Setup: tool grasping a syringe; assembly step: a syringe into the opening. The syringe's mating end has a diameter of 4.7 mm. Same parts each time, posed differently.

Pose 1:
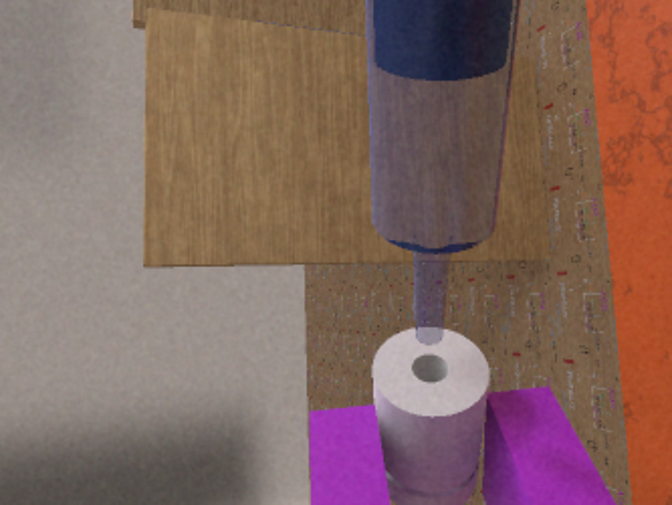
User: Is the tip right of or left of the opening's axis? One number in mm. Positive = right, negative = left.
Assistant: -0.3

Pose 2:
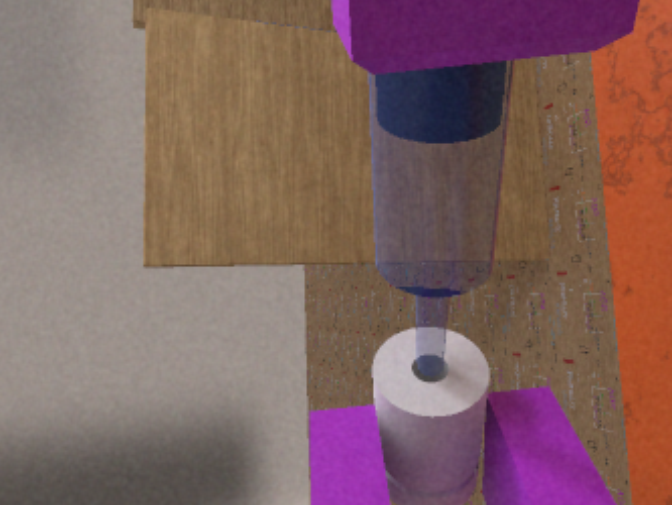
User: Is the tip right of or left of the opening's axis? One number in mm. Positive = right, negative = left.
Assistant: 0.0
